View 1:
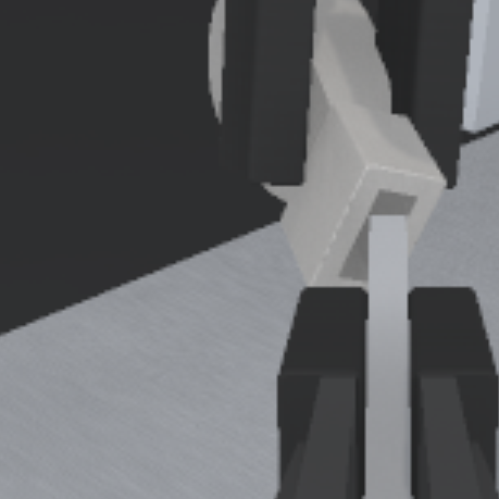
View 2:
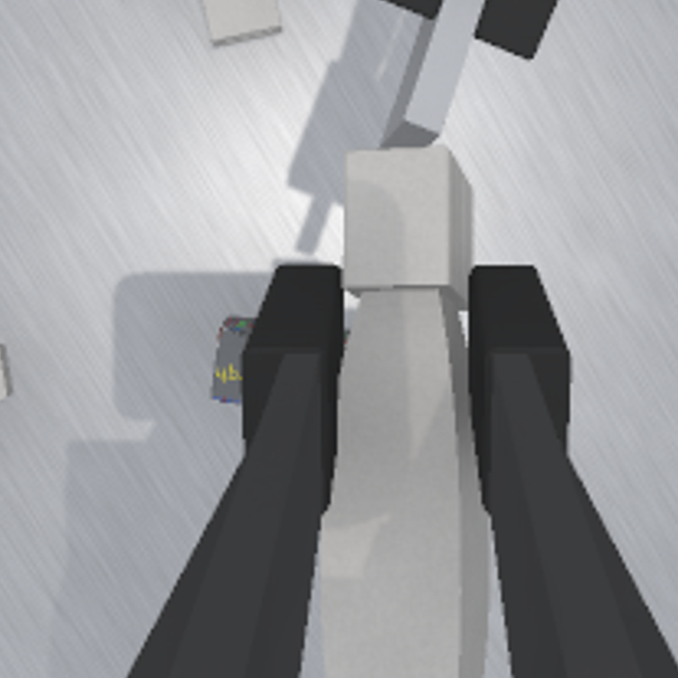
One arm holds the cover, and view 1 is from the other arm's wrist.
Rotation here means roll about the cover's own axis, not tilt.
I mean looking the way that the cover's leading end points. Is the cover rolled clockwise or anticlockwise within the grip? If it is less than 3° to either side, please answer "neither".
anticlockwise
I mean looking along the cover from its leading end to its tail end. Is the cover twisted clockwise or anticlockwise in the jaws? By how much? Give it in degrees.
11° clockwise
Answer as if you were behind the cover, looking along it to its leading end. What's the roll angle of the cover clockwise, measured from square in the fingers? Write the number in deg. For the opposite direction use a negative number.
-11
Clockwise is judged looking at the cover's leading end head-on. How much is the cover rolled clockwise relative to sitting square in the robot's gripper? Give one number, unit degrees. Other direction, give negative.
+11
